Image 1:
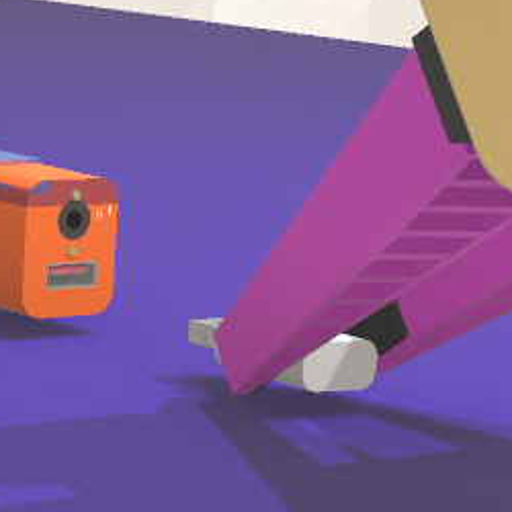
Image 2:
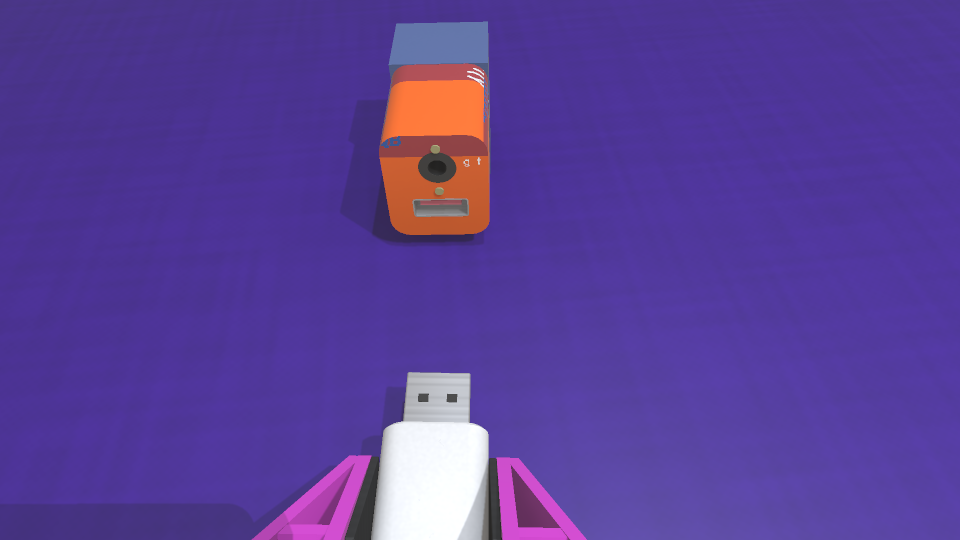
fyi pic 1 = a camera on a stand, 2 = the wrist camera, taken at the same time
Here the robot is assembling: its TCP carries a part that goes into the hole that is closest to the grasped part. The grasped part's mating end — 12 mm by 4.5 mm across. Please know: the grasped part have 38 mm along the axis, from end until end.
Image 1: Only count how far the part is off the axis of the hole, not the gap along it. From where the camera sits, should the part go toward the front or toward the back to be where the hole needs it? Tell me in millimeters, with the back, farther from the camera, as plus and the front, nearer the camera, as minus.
-2.4 mm
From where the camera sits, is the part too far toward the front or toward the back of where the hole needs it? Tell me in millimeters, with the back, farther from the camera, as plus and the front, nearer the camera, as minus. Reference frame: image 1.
+2.4 mm
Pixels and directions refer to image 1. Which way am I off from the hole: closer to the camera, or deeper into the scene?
Deeper into the scene.
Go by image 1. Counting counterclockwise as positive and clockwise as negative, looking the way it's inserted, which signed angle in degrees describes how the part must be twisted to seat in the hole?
2.8°
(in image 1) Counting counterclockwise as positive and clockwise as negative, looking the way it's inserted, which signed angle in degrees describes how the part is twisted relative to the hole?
-2.8°
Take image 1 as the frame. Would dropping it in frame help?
No
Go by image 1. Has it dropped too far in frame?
Yes
